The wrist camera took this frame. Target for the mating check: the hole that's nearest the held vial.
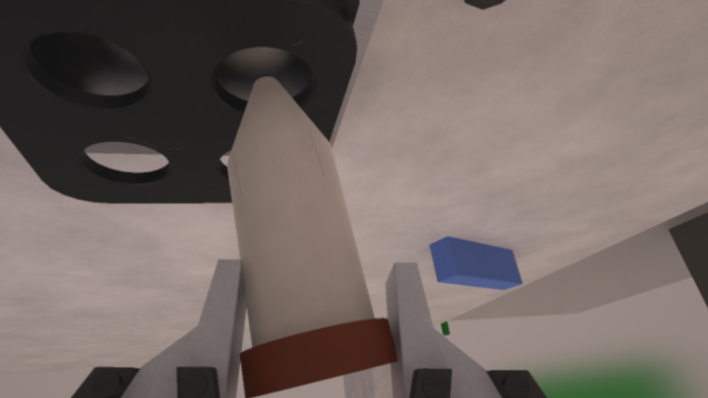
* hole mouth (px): (264, 86)
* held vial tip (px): (266, 84)
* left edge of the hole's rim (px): (213, 86)
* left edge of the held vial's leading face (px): (254, 85)
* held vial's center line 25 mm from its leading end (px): (281, 163)
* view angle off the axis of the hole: 49°
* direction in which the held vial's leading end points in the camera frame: [-0.22, -0.89, 0.40]
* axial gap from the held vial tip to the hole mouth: 0.003 m

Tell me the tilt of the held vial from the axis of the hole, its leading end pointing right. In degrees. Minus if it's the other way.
-7

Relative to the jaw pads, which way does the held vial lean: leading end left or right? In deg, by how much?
13° left

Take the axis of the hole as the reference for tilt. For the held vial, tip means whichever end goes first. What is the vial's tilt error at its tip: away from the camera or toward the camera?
The tip is off by 4° toward the camera.

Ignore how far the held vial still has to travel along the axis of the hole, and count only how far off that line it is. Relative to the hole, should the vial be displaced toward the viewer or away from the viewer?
Away from the viewer

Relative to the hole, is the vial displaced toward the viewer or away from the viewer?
Toward the viewer
